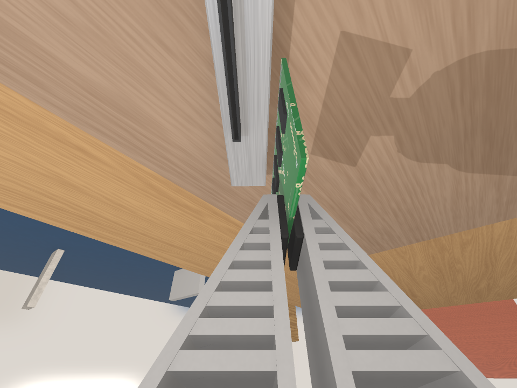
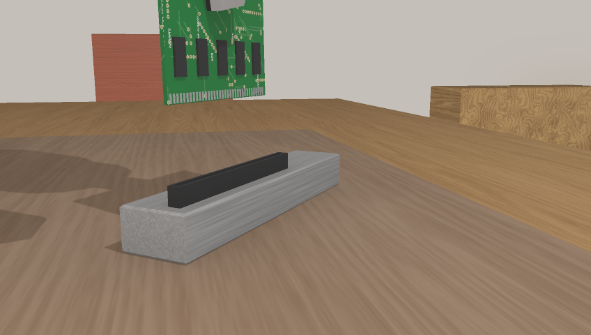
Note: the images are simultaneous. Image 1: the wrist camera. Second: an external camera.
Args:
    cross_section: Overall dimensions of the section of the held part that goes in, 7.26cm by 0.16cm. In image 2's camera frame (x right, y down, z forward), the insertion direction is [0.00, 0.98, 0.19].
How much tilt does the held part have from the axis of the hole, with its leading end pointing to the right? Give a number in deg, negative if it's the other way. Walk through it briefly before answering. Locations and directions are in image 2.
Leading end at (221, 99)
30 mm back along its center line: (218, 26)
If it were straight, that would be at (219, 26)
The difference has a component of 1.0 px to the left
At about 2.44 px/mm, that's 1.0 / 2.44 = 0.4 mm
Its tail end leans asin(0.4 / 30) = 1° that way, so its leading end points to the right
=> 1
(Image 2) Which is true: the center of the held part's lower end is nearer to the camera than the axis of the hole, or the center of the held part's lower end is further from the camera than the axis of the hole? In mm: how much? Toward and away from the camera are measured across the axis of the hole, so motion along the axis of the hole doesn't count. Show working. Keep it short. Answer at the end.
Image 2: leading end at (221, 99), hole at (237, 166)
Image 1: leading end at (276, 145), hole at (230, 72)
Let g be the gap along the axis, d the offset away from image 2's camera, and s the offset to the right in image 2
s ≈ -5.5 mm
In image 2 it looks 28.5 mm out along the axis: 0.98 g + 0.18 d = 28.5
In image 1 it looks 24.3 mm across the axis (right is positive): 0.72 d - 0.7 s = 24.3
Solving: g = 23.9 mm, d = 28.4 mm
=> 28.4 mm further
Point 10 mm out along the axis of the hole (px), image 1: (228, 84)
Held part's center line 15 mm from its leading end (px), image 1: (278, 169)
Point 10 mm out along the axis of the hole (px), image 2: (236, 140)
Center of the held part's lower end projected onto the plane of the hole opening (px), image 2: (223, 154)
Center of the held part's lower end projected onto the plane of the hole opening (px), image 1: (273, 114)
